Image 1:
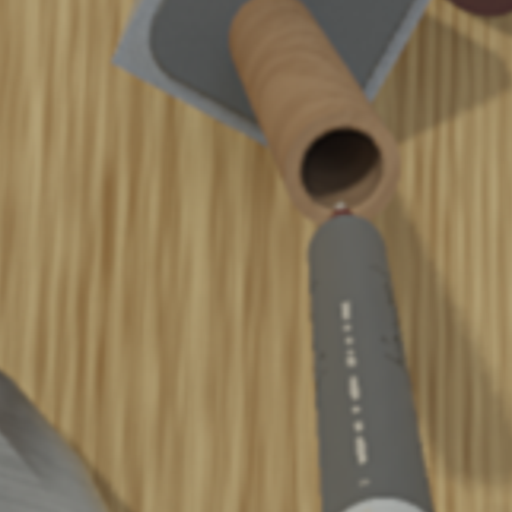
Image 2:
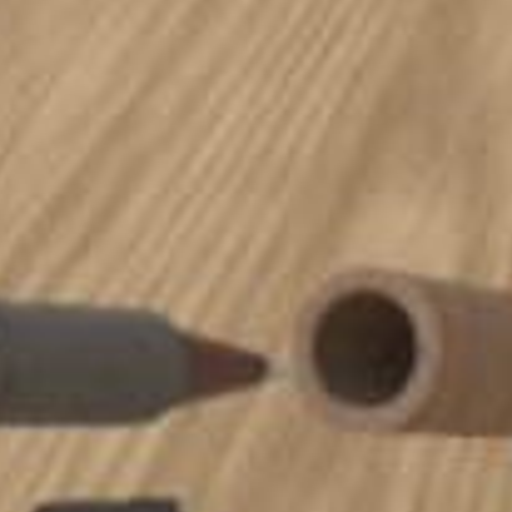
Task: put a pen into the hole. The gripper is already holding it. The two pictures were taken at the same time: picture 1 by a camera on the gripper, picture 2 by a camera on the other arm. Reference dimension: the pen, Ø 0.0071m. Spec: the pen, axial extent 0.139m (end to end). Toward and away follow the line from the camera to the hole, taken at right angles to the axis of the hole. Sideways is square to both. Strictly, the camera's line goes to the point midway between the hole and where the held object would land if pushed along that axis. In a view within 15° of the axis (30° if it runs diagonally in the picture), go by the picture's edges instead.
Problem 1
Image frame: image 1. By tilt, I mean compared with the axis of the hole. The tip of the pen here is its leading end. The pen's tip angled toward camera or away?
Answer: away
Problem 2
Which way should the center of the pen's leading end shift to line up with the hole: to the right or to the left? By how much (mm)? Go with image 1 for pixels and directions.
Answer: Right, 2 mm
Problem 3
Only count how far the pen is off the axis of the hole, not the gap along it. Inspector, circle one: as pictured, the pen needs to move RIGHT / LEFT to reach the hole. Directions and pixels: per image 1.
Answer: Right
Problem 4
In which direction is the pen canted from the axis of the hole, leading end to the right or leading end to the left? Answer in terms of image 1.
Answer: Right
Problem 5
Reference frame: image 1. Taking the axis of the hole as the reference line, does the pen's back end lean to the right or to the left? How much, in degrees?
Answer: Left, 5.0 deg
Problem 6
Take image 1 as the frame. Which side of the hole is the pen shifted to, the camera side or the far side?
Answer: The far side, 1 mm.
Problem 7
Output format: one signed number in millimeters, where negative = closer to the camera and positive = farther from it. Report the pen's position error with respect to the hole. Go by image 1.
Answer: 1
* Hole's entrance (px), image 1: (342, 170)
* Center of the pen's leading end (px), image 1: (340, 207)
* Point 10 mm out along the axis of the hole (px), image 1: (356, 196)
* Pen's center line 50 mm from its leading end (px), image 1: (362, 386)
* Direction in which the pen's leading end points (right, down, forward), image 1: [0.06, -0.50, 0.87]
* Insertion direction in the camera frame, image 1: [-0.04, -0.50, 0.87]
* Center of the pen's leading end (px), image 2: (293, 370)
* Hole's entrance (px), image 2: (363, 350)
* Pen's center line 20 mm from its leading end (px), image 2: (91, 365)
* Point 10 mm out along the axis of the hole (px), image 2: (291, 343)
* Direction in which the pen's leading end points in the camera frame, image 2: [0.48, 0.05, 0.88]
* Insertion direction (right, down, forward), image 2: [0.39, 0.08, 0.92]
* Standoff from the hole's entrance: 8 mm
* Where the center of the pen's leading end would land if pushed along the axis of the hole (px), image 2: (352, 374)
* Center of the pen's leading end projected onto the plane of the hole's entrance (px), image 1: (330, 185)
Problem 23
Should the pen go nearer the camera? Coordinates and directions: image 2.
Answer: Yes
